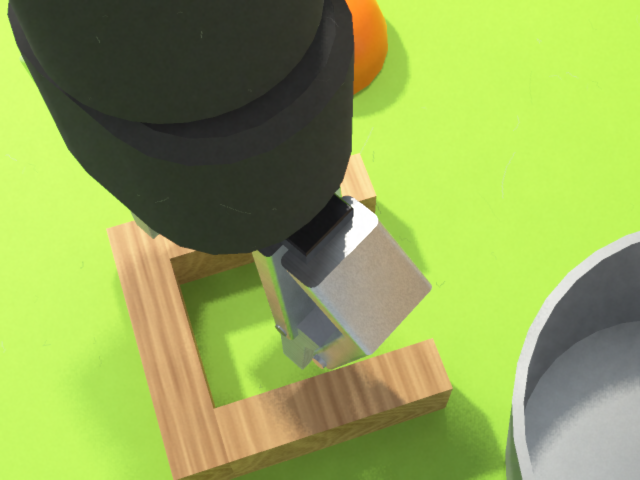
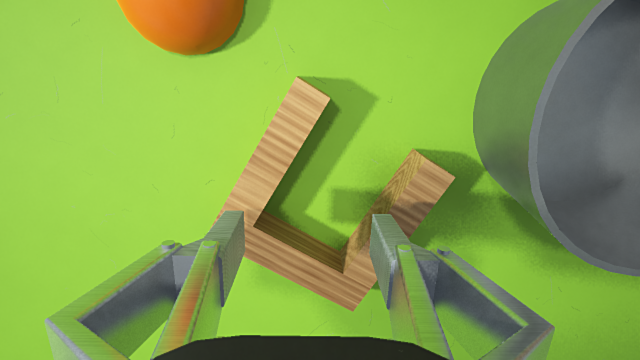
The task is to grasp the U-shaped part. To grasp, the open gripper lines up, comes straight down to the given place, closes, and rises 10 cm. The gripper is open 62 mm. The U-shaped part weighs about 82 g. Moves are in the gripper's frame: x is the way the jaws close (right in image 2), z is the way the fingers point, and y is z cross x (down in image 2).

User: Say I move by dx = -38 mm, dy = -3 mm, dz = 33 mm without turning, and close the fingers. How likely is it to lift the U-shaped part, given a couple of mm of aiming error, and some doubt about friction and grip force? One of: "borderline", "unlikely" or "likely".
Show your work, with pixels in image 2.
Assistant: Open fingertips: (188, 198) and (296, 201)
Their height above the table: 16 mm
Way in: clear.
The fingers overlap it by 11 mm from their tips.
Width at the pads: 33 mm
Once gripped, the pads press on it head-on.
Weight: about 82 g
Center of mass: (318, 211), 44 mm horizontally from the middle of where it's gripped
The pads can hold that.
Answer: likely

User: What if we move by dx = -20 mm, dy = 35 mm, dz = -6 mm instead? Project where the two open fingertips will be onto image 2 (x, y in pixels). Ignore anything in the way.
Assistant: (205, 299) and (328, 301)

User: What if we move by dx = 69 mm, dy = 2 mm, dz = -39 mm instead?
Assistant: (405, 284) and (561, 287)

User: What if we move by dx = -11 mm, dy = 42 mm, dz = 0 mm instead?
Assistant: (225, 302) and (343, 304)

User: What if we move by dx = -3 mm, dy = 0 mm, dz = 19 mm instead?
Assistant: (245, 216) and (359, 218)
